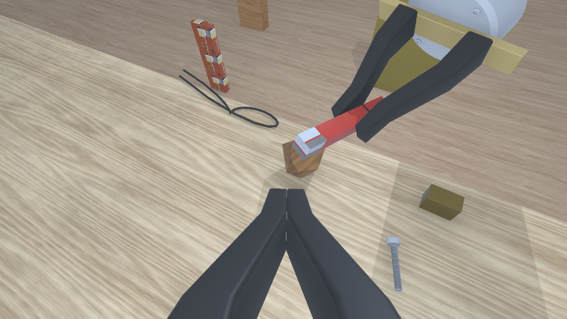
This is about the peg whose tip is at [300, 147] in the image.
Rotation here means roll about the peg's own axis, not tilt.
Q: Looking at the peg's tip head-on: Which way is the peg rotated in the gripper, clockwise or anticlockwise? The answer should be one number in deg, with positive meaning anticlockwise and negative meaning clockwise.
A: -13
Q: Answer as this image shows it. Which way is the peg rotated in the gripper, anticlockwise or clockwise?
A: Clockwise
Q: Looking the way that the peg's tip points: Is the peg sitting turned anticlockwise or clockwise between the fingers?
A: Anticlockwise
